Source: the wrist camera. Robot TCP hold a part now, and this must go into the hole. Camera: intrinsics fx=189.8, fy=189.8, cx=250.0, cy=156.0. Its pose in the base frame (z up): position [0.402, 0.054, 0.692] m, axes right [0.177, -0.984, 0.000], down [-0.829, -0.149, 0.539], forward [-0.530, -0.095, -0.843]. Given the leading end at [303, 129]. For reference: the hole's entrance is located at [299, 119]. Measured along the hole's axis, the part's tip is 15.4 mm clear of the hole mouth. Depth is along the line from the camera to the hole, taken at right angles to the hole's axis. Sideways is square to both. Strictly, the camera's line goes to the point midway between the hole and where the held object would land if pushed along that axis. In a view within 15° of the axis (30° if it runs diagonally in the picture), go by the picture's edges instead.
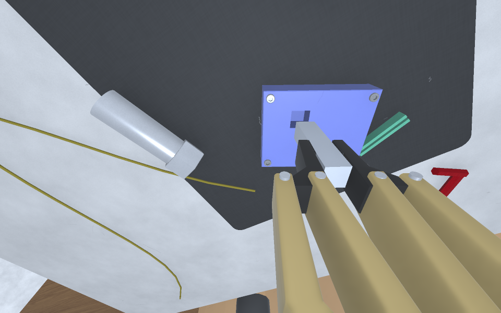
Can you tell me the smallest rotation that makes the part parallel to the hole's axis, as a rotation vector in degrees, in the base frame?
[-2, 0, 0]

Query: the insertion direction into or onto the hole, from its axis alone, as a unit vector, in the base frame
[0.00, 0.00, -1.00]
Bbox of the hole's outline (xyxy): [289, 110, 310, 128]
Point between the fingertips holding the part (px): [317, 151]
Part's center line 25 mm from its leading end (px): [314, 146]
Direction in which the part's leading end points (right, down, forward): [-0.04, -0.54, 0.84]
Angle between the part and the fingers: 2.4°
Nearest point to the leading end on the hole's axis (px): [304, 127]
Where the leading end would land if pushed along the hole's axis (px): [299, 122]
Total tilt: 2.4°
